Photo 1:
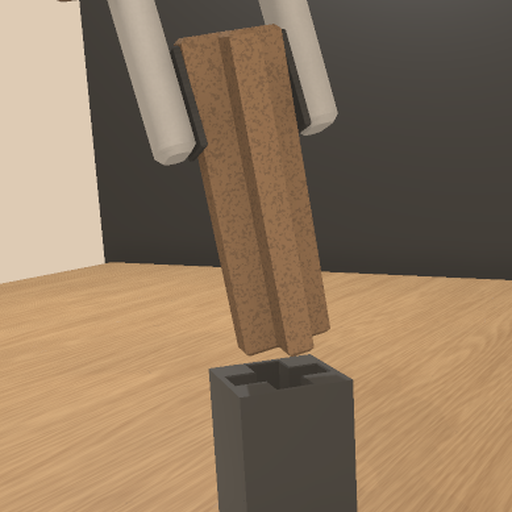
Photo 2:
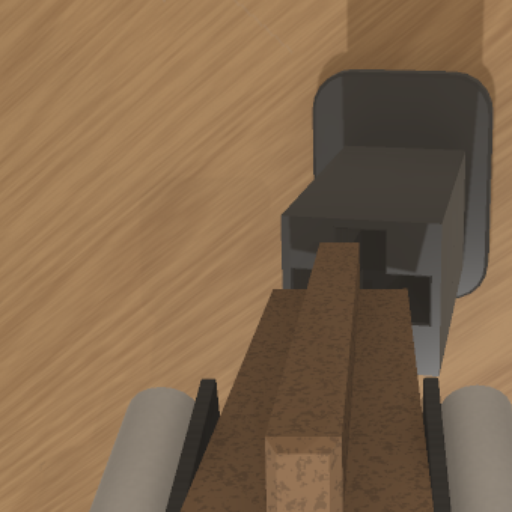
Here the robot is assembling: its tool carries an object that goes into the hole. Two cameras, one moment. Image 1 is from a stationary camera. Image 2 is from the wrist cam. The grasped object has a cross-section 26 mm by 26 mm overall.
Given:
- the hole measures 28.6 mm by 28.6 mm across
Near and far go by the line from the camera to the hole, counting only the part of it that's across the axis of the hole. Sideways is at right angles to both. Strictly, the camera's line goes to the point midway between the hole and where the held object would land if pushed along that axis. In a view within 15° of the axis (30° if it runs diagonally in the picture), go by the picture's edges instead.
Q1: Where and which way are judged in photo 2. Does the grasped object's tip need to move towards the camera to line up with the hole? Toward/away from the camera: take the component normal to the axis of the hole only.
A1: No
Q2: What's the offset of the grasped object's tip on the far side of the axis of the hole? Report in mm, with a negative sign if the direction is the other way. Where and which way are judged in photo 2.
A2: -1
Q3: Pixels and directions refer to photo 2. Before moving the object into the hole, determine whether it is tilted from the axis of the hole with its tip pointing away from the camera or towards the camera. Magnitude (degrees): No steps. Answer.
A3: Away, 10°
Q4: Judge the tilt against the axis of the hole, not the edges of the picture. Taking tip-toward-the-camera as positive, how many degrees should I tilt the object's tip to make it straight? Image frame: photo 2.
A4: 10 degrees
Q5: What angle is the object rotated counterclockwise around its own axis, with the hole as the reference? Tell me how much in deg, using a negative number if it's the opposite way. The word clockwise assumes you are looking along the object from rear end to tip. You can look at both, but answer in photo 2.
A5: 1
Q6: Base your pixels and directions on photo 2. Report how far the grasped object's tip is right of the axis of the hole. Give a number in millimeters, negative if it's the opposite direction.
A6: -3
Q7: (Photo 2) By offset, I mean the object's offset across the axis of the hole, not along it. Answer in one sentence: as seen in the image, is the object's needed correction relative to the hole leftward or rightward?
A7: Its needed correction is rightward.
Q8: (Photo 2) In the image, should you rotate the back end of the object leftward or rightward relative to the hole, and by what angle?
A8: Leftward, 6°
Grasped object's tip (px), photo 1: [285, 341]
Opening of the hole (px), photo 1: [278, 373]
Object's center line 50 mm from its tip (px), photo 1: [253, 170]
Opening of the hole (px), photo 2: [360, 296]
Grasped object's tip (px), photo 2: [340, 306]
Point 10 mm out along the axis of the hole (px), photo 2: [350, 316]
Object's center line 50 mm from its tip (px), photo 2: [325, 415]
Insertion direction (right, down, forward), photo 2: [0.17, -0.22, 0.96]
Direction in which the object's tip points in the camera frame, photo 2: [0.00, -0.12, 0.99]
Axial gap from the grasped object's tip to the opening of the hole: 10 mm
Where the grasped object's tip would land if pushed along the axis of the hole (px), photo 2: [350, 287]
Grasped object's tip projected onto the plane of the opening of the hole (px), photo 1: [286, 374]
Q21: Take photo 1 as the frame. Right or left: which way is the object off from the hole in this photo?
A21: It's off to the right.
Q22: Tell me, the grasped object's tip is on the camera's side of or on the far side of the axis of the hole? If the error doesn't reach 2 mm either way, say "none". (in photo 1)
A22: none
